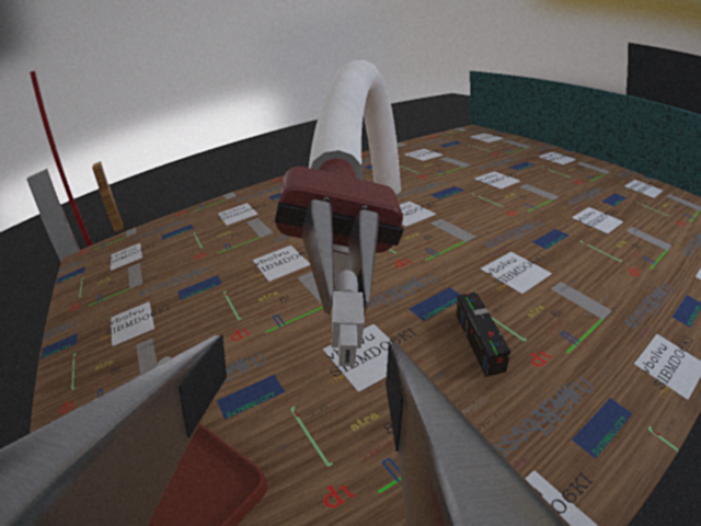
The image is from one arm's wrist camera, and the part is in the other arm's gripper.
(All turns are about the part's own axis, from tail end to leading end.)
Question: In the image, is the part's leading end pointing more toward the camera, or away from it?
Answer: Toward

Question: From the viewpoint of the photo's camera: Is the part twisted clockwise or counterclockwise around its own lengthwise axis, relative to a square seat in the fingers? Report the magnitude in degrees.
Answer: 12° counterclockwise
